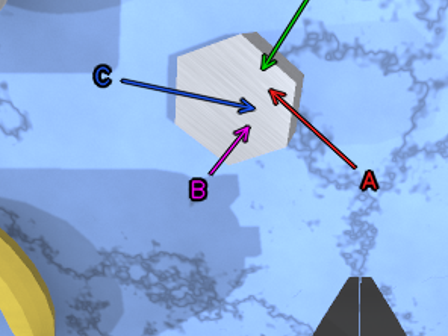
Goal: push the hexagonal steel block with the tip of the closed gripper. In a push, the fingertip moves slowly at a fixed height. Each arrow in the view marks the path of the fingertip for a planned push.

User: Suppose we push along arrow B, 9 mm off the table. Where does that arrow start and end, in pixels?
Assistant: From [210, 173] to [247, 127]

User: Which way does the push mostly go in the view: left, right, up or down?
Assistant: up

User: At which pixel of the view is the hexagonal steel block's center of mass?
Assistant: [242, 98]

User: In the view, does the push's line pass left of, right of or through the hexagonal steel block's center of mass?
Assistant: Right of it

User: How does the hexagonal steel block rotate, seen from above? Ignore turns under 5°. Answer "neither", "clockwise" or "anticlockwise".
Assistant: anticlockwise
